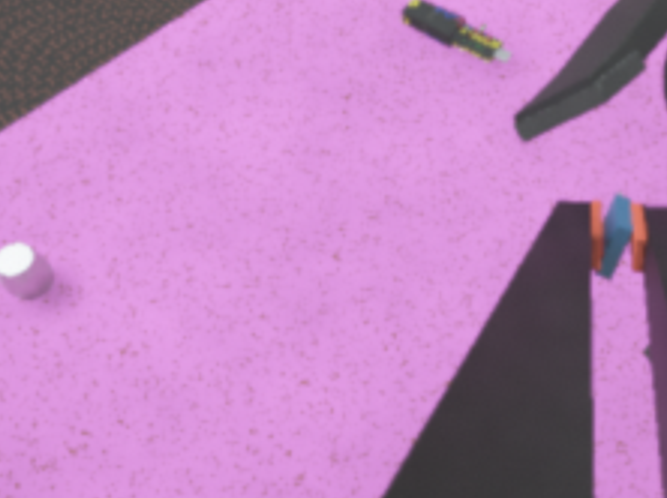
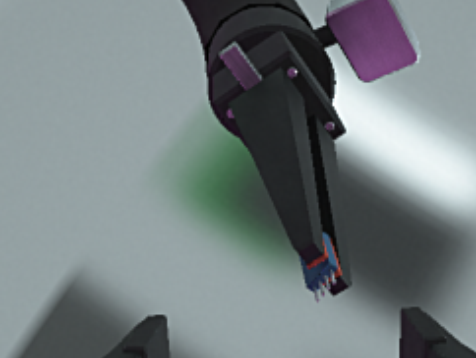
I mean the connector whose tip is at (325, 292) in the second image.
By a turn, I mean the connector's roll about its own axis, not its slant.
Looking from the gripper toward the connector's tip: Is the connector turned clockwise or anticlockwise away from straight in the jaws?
clockwise
